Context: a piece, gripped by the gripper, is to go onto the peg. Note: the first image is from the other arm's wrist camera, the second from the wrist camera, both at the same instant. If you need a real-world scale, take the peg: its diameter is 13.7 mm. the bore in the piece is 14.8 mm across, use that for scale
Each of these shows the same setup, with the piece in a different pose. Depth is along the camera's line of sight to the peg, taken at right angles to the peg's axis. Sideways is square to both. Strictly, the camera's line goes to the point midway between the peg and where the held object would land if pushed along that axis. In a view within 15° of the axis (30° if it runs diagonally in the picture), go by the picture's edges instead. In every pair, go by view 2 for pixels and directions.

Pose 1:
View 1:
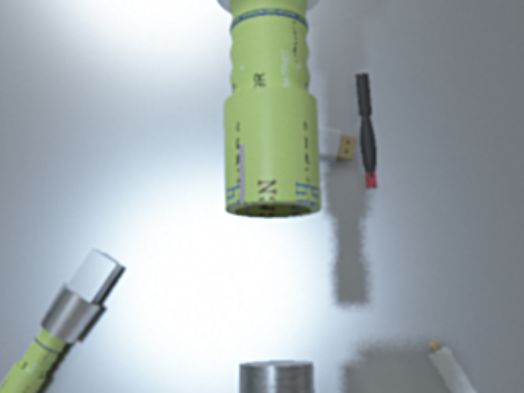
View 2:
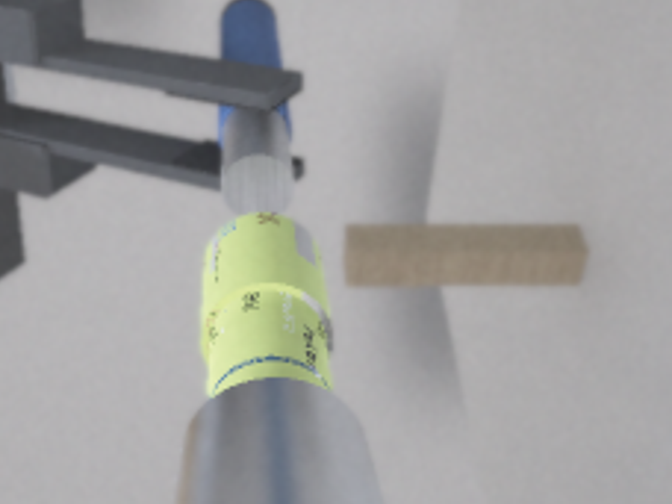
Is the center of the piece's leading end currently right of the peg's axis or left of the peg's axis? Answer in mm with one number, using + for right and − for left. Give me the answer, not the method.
0.0
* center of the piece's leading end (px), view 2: (262, 264)

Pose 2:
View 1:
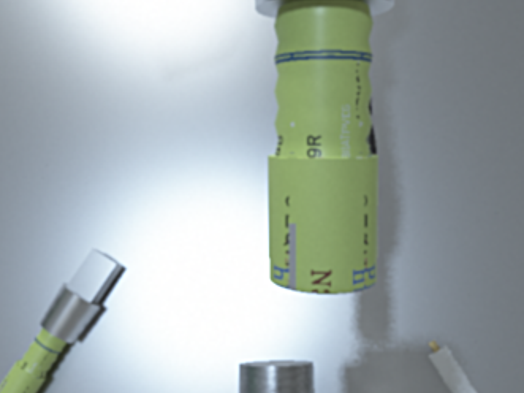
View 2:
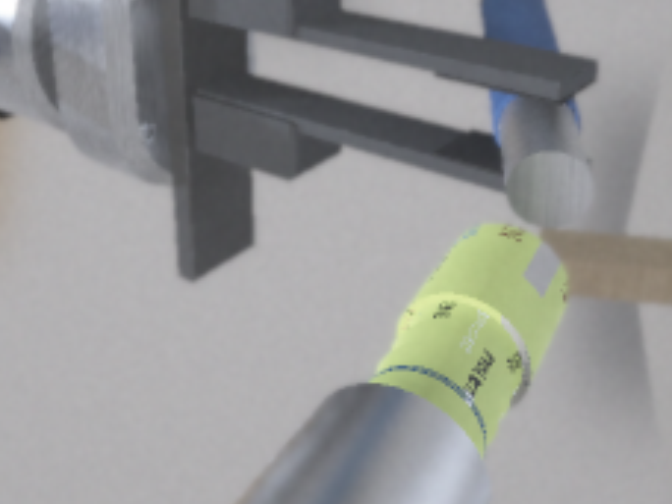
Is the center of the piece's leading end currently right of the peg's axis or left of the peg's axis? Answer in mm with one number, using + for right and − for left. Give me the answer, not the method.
-8.4
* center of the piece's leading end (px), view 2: (506, 278)

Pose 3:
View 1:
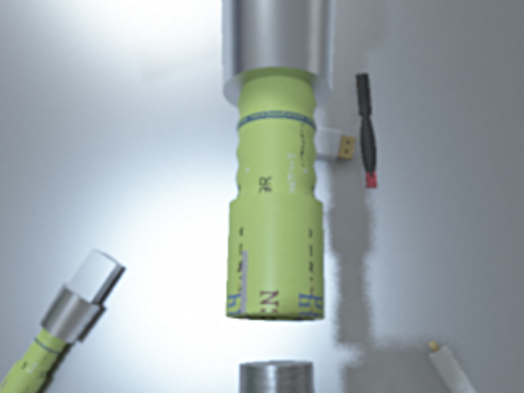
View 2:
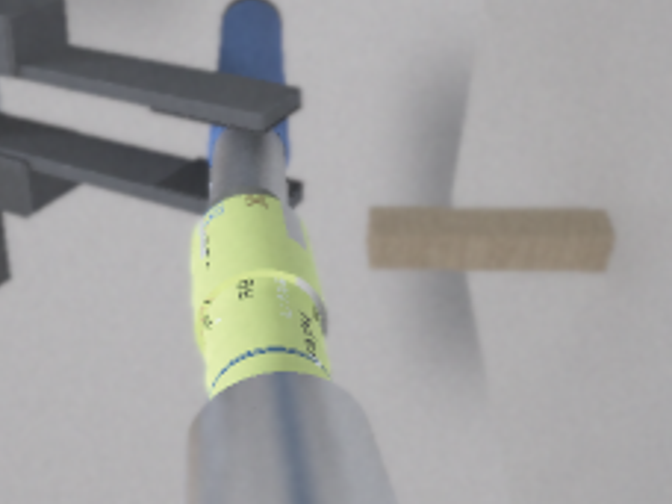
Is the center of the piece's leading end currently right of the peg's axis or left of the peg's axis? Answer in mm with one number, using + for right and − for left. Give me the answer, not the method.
0.5
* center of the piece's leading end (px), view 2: (250, 245)

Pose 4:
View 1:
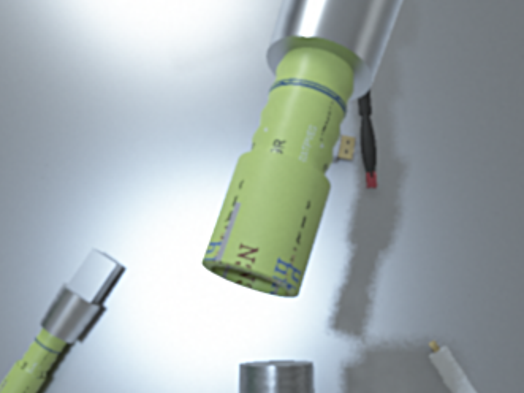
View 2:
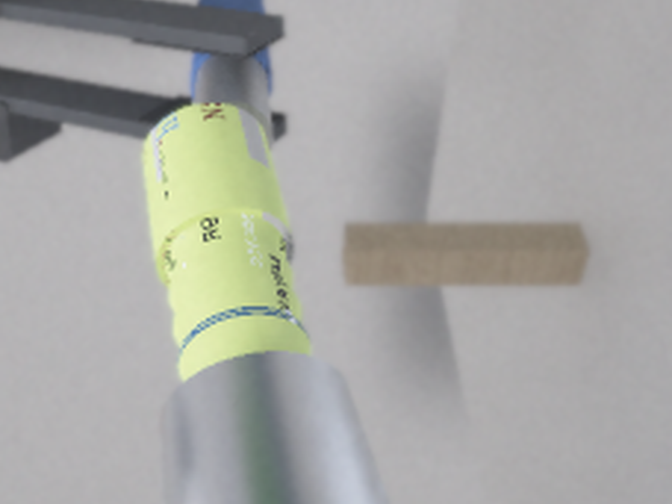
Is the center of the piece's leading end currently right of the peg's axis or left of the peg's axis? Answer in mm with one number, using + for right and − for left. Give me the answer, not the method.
-4.2
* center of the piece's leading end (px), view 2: (205, 150)

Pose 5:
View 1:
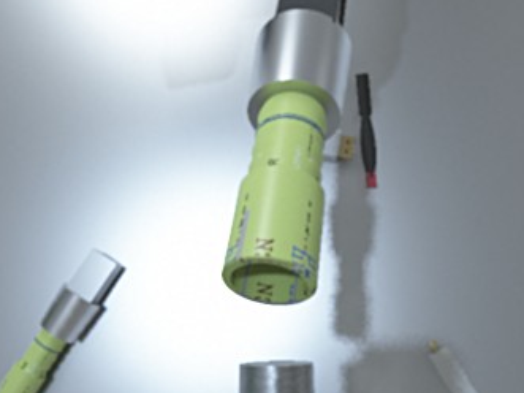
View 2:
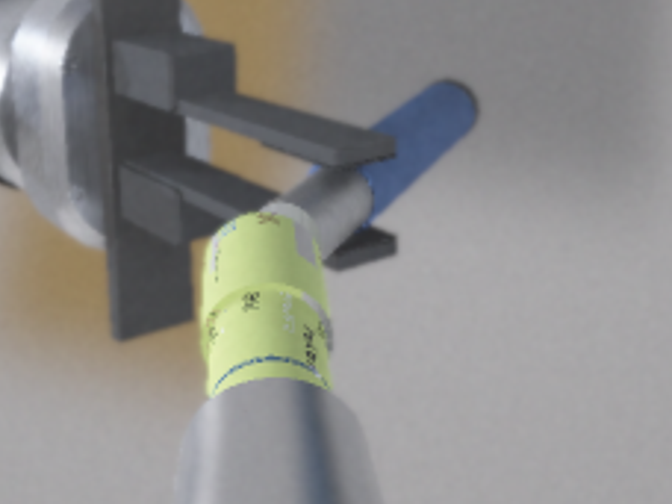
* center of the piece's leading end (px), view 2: (262, 264)

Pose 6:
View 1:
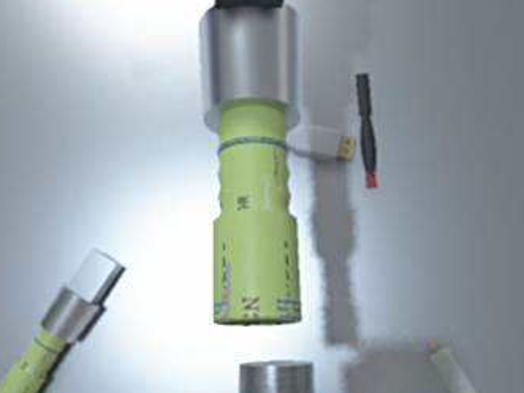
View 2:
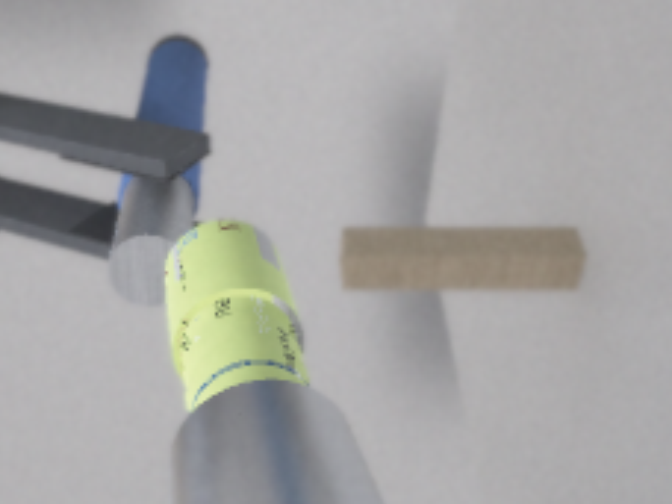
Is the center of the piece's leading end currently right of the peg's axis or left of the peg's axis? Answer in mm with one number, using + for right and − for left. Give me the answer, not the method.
12.2
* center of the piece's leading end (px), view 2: (223, 271)
